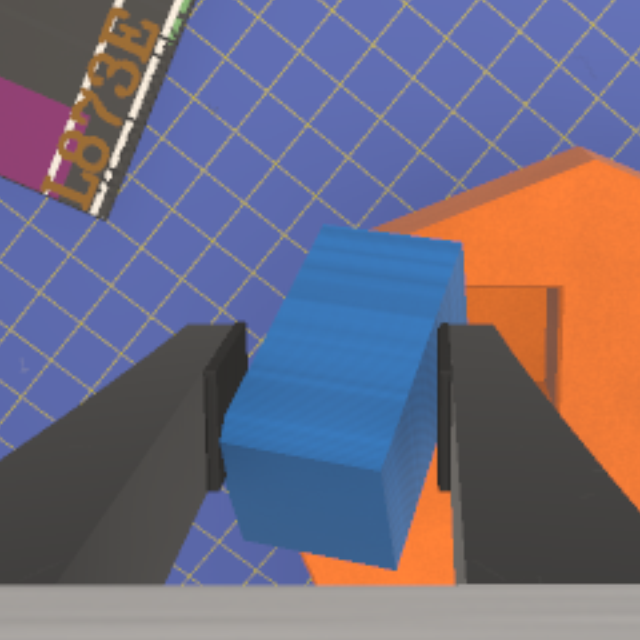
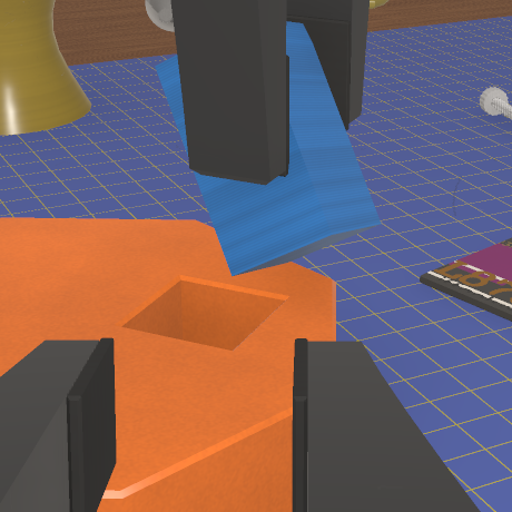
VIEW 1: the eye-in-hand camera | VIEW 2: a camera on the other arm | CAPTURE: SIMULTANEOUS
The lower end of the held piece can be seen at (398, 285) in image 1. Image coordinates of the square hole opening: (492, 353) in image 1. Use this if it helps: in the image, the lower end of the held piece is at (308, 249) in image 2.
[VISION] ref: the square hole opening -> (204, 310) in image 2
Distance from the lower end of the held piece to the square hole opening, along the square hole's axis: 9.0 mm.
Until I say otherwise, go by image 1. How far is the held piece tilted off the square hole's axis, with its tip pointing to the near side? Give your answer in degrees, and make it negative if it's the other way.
+30
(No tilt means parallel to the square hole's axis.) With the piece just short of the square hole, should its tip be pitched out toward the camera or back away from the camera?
Back away from the camera
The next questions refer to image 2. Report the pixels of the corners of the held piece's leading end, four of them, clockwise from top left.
(231, 276), (331, 234), (381, 224), (287, 262)
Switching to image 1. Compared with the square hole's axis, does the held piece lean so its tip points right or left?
Right
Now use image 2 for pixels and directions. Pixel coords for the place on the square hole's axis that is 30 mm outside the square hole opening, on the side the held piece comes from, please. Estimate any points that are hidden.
(200, 166)
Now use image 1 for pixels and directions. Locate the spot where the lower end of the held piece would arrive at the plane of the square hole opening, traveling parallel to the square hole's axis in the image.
(399, 272)
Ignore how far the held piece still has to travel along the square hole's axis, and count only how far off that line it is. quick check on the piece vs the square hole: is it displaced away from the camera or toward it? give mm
toward the camera, 15.9 mm
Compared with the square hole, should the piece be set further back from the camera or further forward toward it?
Further back
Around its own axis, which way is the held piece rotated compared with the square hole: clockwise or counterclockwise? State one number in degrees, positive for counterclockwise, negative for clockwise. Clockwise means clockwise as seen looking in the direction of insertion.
0
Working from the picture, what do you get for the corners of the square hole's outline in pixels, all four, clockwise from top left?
(426, 289), (559, 289), (556, 416), (425, 416)
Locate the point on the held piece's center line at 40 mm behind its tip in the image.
(318, 479)
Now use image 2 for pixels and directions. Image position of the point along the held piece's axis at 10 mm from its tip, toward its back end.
(291, 203)
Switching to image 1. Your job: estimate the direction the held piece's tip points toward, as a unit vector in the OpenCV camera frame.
[0.24, -0.64, 0.73]
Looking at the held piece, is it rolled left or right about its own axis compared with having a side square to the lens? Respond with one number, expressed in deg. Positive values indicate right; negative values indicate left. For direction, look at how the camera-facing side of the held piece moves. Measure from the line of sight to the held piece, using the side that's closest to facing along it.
-20
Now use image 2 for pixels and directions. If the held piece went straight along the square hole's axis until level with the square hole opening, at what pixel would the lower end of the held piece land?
(308, 290)
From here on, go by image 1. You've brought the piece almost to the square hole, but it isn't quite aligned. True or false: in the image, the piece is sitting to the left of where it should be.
True
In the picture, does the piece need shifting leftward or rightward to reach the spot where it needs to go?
It needs shifting rightward.
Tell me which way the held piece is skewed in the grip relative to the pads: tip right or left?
Right
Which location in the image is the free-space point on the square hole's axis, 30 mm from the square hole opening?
(503, 414)
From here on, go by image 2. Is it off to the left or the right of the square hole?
right
